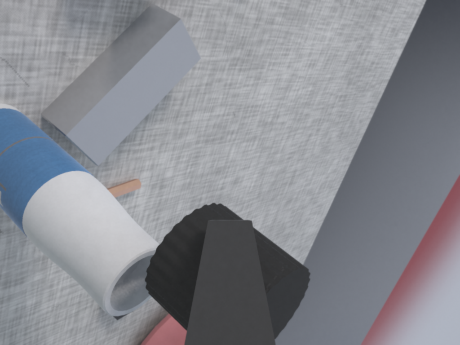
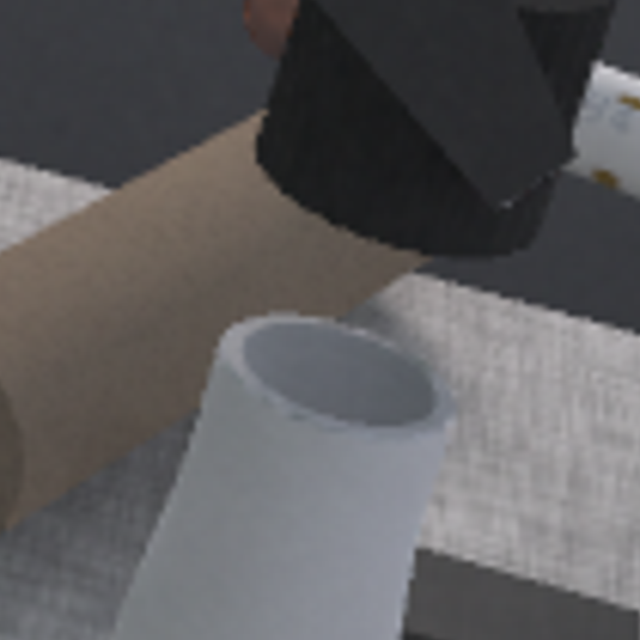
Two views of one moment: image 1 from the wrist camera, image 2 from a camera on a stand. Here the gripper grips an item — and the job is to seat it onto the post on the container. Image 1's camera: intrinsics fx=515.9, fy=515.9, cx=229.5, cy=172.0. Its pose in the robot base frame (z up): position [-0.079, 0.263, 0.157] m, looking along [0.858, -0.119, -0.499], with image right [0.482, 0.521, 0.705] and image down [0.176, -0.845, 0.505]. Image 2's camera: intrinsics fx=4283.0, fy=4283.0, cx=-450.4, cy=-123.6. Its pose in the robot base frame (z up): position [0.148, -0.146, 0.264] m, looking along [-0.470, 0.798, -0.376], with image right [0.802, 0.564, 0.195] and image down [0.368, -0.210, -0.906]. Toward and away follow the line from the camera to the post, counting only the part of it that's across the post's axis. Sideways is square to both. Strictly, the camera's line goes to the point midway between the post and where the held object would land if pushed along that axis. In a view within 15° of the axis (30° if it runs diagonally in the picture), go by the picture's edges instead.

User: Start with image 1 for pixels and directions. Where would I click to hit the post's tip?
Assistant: [139, 283]
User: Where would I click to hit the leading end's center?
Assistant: [190, 251]
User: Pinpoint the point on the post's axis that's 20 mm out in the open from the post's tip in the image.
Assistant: [187, 331]
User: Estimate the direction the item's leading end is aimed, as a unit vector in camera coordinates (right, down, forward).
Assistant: [-0.71, -0.51, 0.49]
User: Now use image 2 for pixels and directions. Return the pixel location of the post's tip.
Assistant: [339, 373]
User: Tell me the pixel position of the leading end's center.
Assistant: [396, 186]
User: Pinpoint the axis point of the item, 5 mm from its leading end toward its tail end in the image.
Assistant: [410, 141]
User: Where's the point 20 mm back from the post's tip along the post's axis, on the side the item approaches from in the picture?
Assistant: [396, 187]
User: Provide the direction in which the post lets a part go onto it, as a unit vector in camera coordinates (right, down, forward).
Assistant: [-0.20, 0.91, 0.38]
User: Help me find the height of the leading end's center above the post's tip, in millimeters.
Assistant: 11.7 mm
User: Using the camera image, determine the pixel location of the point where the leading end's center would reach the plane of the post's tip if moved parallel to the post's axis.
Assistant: [364, 291]
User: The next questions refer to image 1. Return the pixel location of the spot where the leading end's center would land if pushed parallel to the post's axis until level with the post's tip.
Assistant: [160, 225]
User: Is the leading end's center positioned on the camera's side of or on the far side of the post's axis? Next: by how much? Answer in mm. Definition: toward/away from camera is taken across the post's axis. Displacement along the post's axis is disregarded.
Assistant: camera's side, 12.5 mm
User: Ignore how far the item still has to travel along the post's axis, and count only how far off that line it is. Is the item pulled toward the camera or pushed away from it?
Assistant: pulled
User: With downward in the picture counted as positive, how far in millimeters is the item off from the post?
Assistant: -14.8 mm
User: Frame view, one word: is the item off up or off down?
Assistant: up
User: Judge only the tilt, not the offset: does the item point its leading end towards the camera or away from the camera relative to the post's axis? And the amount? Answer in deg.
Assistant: towards, 0.7°
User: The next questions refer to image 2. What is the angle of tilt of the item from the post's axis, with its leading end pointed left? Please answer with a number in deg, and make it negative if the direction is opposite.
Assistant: 0.8
